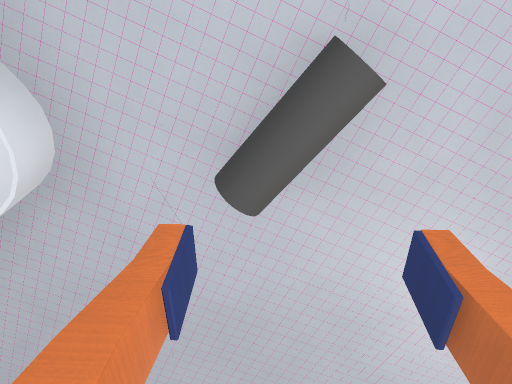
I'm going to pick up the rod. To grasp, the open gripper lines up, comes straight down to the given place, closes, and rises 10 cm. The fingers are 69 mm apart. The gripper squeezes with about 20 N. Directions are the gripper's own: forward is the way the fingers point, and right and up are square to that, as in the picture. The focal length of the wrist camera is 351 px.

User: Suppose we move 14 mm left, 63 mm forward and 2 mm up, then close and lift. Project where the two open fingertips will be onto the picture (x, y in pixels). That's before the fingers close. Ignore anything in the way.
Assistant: (192, 164) and (335, 166)

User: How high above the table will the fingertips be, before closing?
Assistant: 10 mm

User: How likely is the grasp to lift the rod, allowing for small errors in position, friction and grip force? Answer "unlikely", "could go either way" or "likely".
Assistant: likely

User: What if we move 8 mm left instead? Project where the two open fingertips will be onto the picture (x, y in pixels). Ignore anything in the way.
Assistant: (171, 248) and (381, 253)

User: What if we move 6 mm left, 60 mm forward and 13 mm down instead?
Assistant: (209, 194) and (349, 196)
